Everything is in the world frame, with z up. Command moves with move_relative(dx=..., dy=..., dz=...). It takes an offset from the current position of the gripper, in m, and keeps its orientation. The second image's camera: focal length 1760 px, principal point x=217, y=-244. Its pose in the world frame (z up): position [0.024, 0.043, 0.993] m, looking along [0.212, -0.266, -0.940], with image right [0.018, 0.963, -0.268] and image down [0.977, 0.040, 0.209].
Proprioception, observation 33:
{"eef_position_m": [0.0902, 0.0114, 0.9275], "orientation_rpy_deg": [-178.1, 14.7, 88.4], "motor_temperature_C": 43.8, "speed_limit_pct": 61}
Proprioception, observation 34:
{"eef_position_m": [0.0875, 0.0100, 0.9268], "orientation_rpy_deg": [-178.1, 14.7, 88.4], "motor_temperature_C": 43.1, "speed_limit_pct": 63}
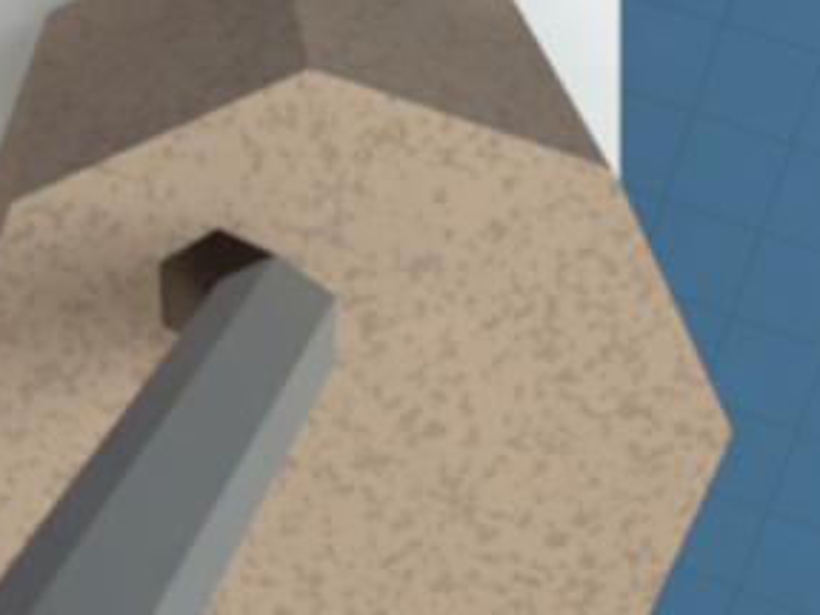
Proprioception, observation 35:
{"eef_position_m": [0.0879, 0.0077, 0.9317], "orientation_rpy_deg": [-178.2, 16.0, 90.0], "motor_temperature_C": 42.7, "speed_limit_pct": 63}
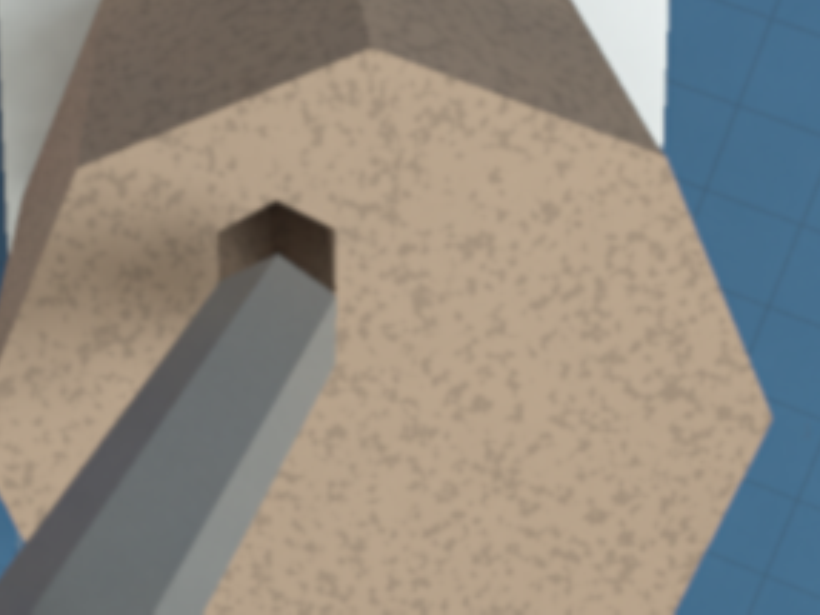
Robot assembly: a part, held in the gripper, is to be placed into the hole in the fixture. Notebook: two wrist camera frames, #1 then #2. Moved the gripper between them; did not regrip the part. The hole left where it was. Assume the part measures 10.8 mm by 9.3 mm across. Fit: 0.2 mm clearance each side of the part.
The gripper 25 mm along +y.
move_relative(dx=0.0000, dy=0.0250, dz=0.0000)
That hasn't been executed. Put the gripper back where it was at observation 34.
move_relative(dx=-0.0004, dy=0.0023, dz=-0.0049)
